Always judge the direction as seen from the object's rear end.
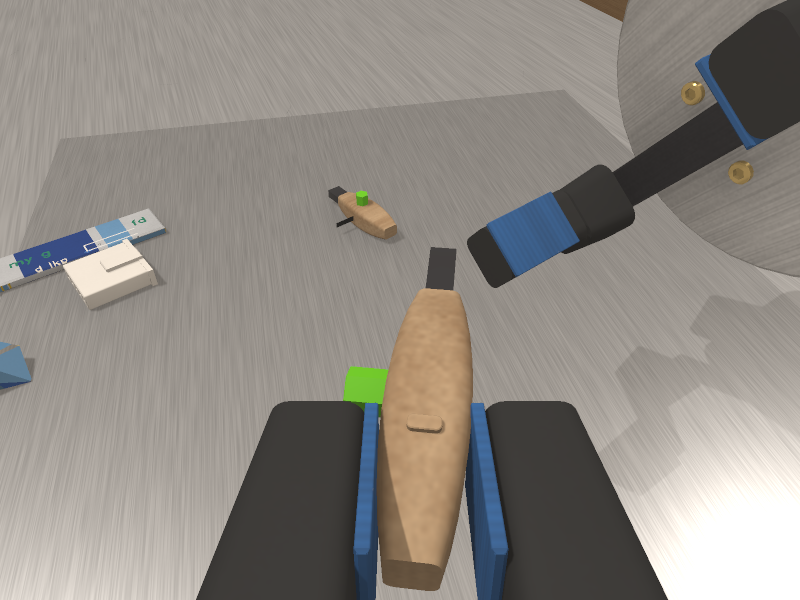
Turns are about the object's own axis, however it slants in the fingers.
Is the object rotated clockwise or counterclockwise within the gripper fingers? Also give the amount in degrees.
0°
